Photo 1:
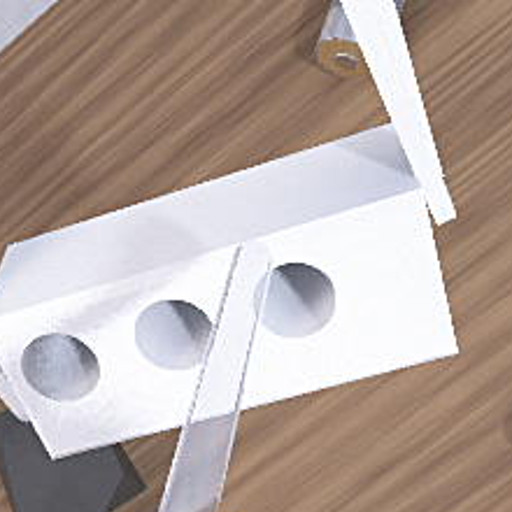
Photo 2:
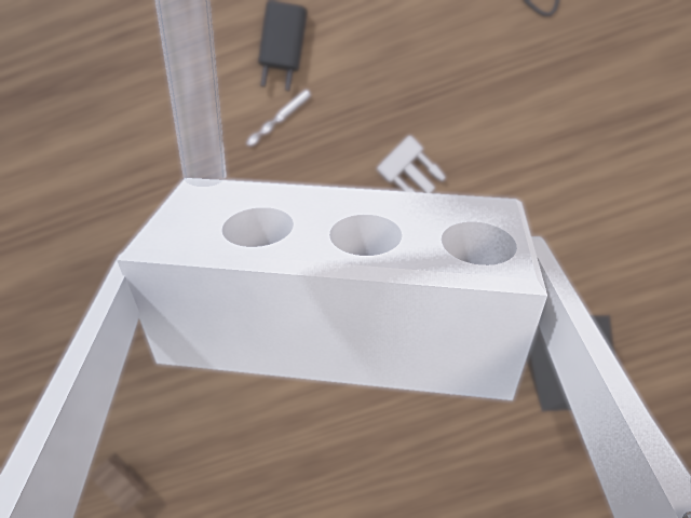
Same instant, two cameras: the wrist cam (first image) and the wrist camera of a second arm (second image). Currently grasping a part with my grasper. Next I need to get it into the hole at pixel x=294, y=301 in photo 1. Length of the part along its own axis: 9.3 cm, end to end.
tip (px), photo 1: (253,259)
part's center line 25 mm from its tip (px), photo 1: (231,341)
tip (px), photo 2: (204,175)
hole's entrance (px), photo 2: (258,226)
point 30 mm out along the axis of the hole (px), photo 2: (238,91)
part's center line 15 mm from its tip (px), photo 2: (193,80)
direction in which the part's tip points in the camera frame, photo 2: [-0.09, 0.75, 0.65]
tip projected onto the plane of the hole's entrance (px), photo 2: (229,290)
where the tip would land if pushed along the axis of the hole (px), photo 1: (255,195)
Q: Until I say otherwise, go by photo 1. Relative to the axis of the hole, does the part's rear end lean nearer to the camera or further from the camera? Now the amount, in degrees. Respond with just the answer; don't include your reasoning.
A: 0 degrees
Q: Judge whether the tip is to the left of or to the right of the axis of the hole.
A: left
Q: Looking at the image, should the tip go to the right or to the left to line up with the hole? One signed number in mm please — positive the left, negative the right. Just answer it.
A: -7.2
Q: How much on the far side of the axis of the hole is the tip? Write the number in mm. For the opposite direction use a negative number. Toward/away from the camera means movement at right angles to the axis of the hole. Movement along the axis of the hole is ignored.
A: -20.7
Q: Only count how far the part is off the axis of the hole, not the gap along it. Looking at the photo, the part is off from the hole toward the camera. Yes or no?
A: Yes
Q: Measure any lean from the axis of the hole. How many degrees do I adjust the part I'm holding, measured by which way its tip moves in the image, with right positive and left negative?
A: -6°
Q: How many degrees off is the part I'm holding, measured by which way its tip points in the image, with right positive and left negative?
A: 6°
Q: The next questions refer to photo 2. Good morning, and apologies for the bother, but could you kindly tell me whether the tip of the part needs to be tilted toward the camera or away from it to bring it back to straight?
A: Toward
